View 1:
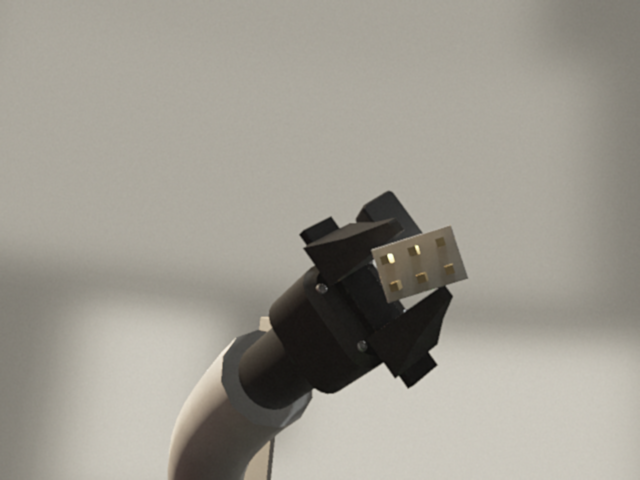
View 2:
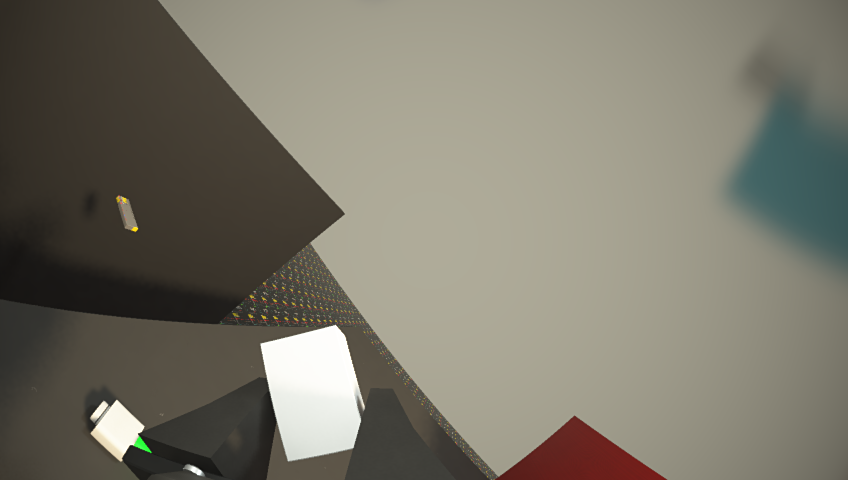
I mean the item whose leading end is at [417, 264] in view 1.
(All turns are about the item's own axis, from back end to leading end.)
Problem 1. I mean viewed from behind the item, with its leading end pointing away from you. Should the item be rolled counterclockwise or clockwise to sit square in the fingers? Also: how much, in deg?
Clockwise, 18°

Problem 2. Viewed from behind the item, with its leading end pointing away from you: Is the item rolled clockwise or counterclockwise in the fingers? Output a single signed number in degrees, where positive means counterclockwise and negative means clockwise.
18

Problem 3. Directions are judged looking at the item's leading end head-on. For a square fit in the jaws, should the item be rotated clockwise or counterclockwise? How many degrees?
Counterclockwise, 18°

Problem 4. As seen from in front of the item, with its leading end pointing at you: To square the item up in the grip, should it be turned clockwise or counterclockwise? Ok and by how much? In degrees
Counterclockwise, 18°

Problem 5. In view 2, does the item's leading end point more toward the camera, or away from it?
Away
